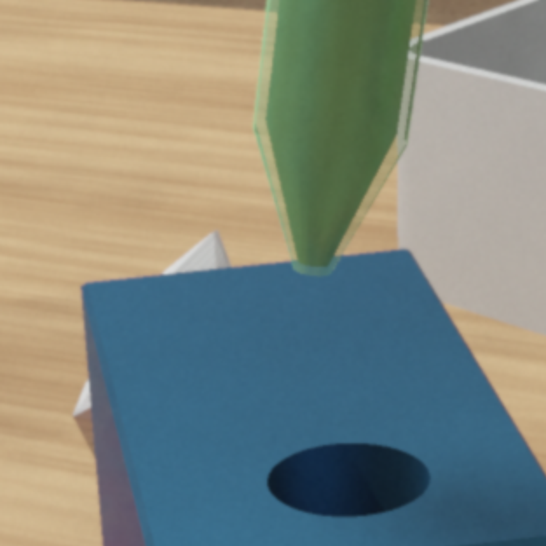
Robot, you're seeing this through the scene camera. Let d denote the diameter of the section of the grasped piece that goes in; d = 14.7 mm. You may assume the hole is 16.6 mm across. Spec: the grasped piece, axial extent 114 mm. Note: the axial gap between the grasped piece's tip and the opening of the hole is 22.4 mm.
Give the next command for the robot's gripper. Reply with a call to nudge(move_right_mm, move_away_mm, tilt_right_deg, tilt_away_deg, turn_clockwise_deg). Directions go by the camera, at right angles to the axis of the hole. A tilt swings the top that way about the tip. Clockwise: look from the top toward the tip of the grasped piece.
nudge(3.0, -0.7, -9, -6, 0)
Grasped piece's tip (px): (312, 270)
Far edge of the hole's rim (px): (346, 442)
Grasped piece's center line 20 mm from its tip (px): (339, 63)
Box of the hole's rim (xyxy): [266, 443, 430, 517]
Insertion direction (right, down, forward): [0.06, 0.86, 0.51]
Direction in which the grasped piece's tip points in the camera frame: [-0.10, 0.90, 0.43]
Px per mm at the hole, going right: 9.9
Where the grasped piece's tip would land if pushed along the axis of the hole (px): (318, 476)
